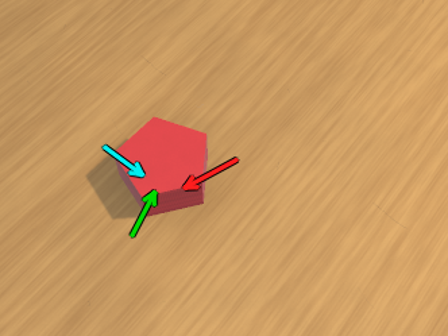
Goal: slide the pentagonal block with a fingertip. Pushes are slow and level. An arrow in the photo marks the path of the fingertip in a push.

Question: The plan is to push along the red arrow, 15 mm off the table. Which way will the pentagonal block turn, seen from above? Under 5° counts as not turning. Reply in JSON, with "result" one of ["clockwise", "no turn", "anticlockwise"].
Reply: {"result": "clockwise"}
